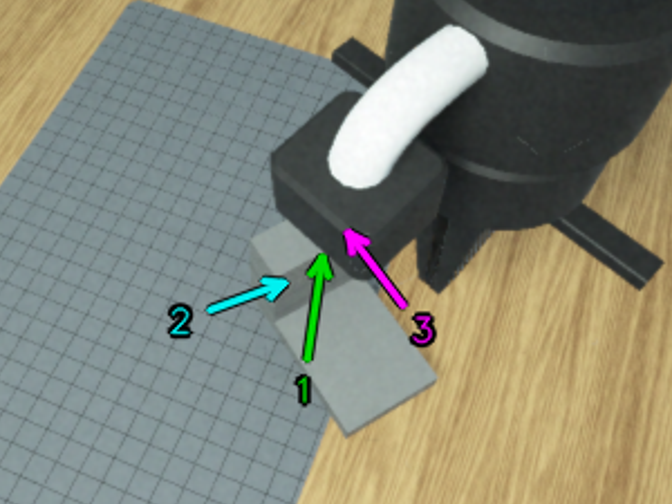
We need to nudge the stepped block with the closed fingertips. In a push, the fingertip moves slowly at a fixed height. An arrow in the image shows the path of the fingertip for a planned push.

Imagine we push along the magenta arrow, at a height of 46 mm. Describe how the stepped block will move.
It slides, and turns counterclockwise by about 20° (seen from above).
